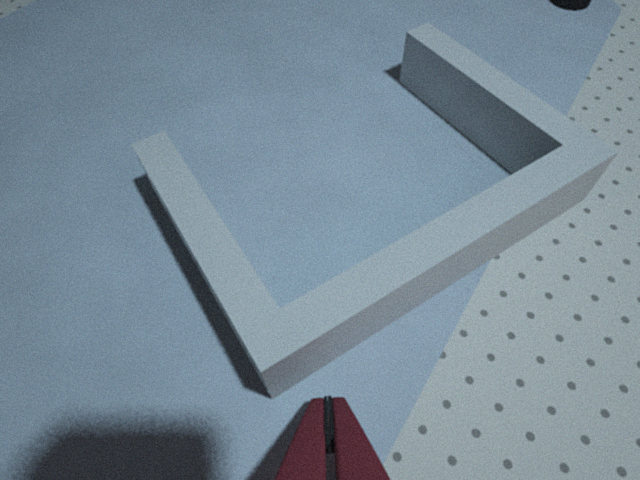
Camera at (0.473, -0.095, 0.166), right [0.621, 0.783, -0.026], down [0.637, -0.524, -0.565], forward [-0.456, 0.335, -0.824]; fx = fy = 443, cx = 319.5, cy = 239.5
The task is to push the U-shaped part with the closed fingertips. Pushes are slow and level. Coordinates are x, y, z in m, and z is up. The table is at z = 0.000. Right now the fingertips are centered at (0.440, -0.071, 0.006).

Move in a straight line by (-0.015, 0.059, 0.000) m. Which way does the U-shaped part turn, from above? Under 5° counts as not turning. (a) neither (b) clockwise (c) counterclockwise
a

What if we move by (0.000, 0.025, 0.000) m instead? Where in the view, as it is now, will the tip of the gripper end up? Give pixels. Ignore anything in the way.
(381, 360)

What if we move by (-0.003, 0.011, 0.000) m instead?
(346, 377)

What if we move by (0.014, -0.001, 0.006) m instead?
(352, 438)
